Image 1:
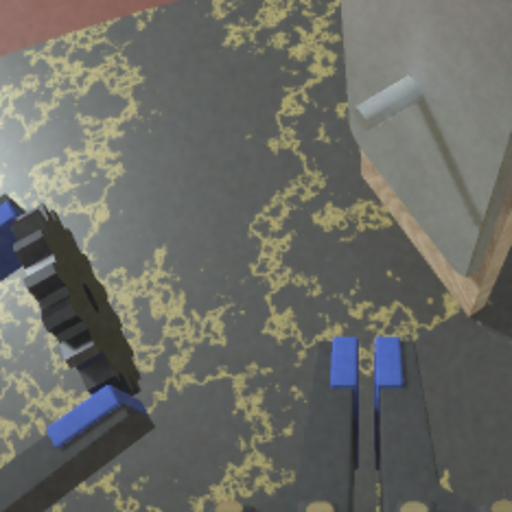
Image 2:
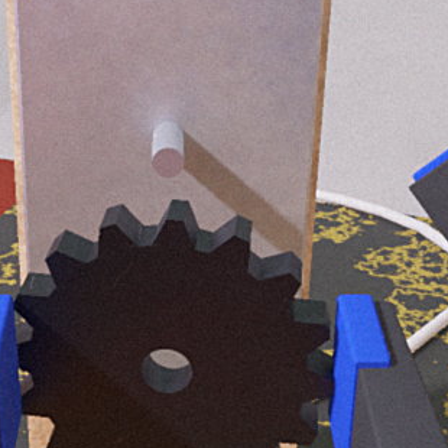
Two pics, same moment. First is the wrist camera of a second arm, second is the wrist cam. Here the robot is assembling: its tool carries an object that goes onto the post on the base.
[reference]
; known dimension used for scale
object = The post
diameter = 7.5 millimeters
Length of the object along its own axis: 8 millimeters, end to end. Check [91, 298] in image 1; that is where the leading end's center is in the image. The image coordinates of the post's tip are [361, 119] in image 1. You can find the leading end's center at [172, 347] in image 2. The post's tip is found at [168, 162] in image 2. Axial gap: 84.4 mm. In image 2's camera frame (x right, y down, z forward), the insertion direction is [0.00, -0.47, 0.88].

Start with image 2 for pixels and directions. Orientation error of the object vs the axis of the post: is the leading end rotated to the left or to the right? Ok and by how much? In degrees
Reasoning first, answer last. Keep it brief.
Leading end at [172, 347]
10 mm back along its center line: [164, 378]
If it were straight, that would be at [172, 378]
The difference has a component of 7.2 px to the left
At about 6.18 px/mm, that's 7.2 / 6.18 = 1.2 mm
Its tail end leans asin(1.2 / 10) = 7° that way, so its leading end points to the right
Answer: Right, 7°
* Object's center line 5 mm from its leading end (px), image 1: [74, 307]
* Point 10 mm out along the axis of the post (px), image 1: [329, 138]
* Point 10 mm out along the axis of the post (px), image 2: [167, 179]
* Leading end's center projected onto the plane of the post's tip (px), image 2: [172, 162]
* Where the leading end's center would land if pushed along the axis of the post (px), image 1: [363, 122]
